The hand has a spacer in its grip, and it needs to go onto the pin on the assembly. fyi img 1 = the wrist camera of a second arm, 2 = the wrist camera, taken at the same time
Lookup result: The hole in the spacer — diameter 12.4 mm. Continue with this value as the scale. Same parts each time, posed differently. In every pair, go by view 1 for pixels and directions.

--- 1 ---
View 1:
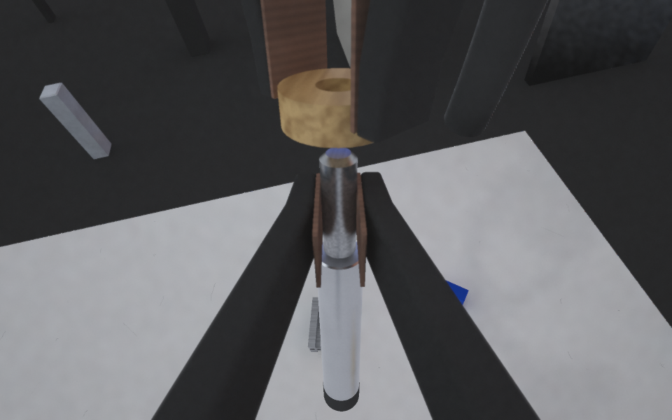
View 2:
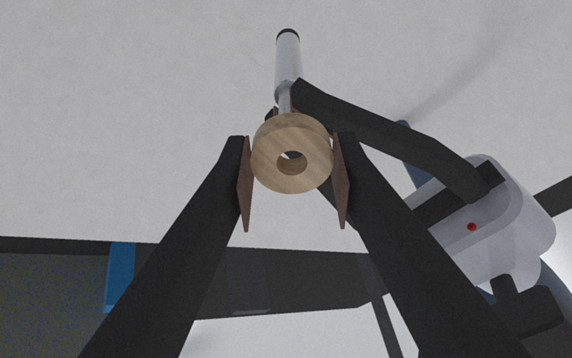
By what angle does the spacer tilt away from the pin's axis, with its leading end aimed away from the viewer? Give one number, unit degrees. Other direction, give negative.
0
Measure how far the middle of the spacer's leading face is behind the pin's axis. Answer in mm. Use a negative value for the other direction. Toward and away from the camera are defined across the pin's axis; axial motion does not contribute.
0.0

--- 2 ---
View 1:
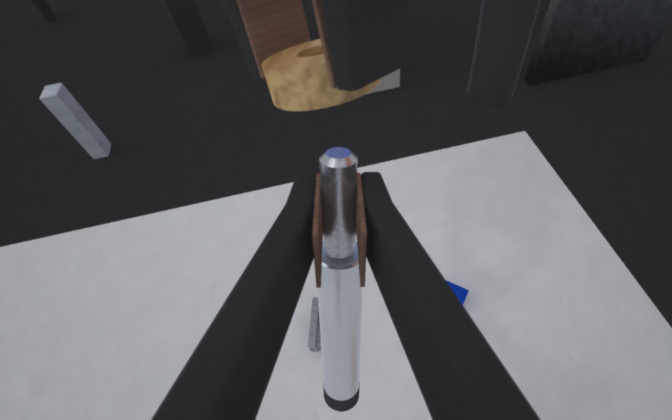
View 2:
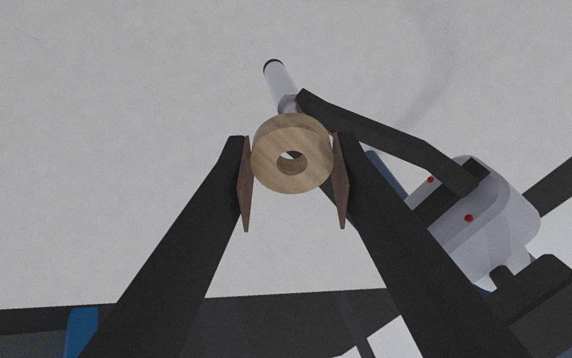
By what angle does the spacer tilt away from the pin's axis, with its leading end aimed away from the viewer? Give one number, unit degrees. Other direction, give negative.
-1
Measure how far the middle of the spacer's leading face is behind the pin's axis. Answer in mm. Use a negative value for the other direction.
+8.9

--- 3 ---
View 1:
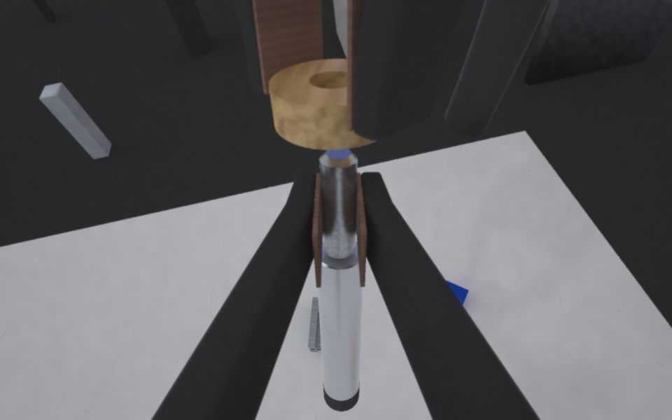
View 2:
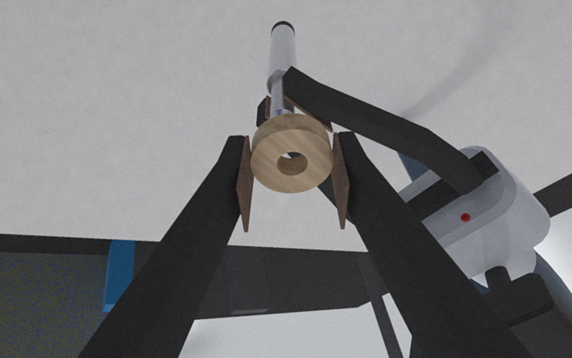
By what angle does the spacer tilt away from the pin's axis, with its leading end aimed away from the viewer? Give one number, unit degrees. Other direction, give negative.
+4
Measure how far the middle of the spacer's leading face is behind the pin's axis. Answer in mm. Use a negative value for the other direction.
-5.2

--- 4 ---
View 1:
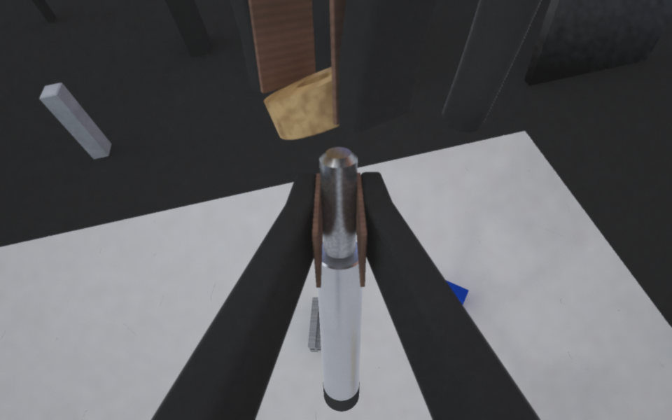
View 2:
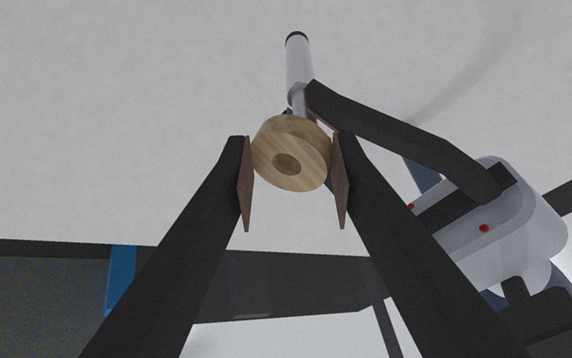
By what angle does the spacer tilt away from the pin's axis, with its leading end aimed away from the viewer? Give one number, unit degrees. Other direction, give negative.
-9
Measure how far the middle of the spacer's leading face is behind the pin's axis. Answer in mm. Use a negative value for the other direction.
+5.1

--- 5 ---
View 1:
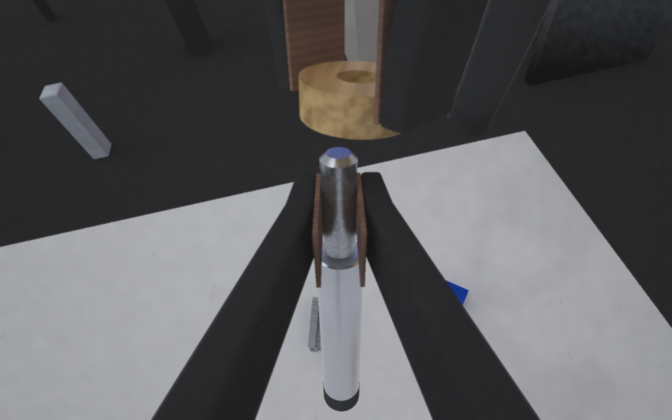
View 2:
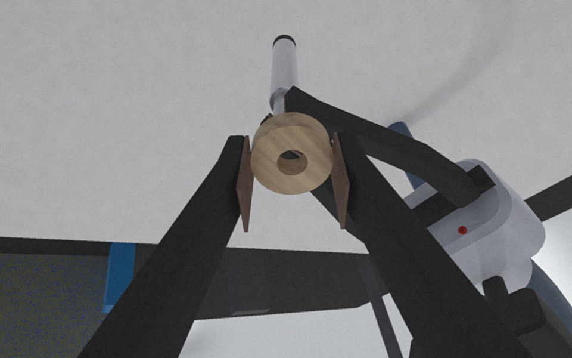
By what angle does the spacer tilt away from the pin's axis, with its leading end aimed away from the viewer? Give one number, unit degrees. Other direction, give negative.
0
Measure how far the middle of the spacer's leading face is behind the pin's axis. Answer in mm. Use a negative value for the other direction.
+1.2
